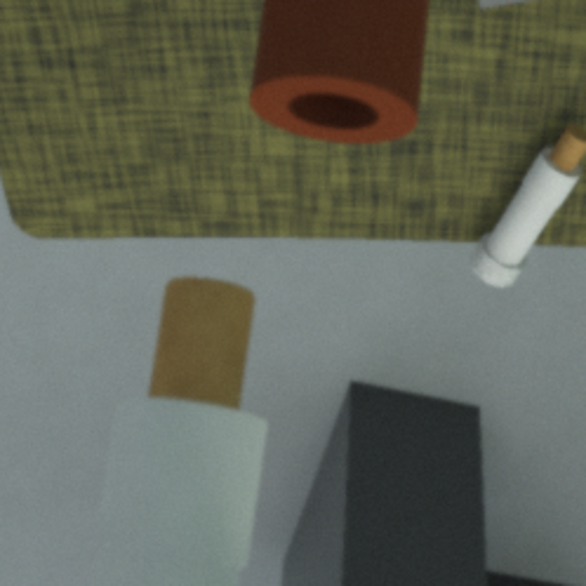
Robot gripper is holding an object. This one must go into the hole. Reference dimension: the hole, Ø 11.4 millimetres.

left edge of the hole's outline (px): (287, 104)
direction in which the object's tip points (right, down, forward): [0.15, -0.99, 0.02]
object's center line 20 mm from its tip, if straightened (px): (185, 459)
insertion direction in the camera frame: [0.15, -0.99, 0.02]
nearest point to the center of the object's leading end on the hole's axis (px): (306, 312)
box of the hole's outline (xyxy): [287, 92, 378, 129]
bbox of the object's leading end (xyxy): [168, 276, 253, 300]
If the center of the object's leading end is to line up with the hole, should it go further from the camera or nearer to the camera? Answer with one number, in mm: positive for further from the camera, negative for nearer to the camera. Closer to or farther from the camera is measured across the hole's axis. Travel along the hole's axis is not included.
+4.7
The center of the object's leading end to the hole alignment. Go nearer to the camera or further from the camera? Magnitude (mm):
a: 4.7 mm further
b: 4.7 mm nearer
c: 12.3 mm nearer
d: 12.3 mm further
a
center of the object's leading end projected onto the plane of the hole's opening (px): (241, 83)
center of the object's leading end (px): (210, 288)
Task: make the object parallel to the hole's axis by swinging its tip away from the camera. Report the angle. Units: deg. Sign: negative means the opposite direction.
0
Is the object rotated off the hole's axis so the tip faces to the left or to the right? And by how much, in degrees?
0°
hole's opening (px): (333, 111)
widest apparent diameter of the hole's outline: 92 px
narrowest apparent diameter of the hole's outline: 34 px
